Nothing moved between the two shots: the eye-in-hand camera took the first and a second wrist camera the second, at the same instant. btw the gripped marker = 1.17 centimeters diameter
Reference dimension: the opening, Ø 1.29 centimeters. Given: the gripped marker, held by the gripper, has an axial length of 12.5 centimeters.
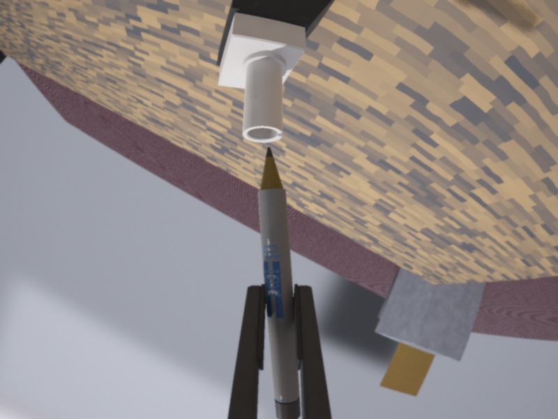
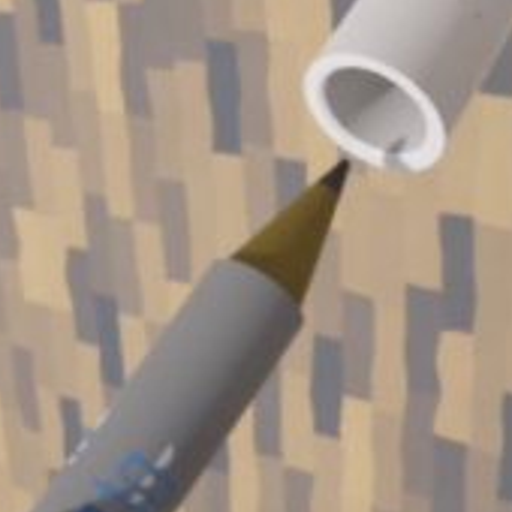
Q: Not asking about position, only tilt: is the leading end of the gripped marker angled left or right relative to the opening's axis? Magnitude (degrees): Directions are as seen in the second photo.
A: 0 deg
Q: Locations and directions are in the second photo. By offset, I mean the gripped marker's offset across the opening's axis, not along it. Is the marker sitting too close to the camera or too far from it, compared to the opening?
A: Too far
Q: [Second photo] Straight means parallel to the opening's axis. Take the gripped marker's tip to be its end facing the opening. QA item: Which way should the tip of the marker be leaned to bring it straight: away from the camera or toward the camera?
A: The tip should be leaned 6° away from the camera.
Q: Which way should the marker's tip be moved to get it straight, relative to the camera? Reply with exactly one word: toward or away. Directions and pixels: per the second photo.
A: away
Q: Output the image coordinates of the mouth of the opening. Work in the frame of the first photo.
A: x=262, y=134
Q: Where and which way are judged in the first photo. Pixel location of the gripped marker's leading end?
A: x=268, y=147
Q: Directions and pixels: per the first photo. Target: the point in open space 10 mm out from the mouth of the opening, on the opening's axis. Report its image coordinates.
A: x=262, y=156
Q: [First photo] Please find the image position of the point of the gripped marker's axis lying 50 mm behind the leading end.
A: x=277, y=266
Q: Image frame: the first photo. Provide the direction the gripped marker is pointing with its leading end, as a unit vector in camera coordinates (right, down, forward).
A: [-0.07, -1.00, 0.07]
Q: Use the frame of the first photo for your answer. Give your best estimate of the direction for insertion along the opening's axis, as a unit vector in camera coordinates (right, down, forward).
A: [0.00, -0.99, 0.15]
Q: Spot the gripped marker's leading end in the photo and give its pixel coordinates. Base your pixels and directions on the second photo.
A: x=346, y=161
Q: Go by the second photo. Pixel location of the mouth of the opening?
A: x=373, y=114
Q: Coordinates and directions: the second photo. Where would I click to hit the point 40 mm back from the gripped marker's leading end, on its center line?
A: x=141, y=458
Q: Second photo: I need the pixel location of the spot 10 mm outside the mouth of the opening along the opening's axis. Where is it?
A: x=331, y=177
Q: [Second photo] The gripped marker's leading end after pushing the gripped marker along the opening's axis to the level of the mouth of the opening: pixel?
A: x=366, y=131
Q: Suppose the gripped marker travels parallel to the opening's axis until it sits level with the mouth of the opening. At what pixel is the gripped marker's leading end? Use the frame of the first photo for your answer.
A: x=269, y=136
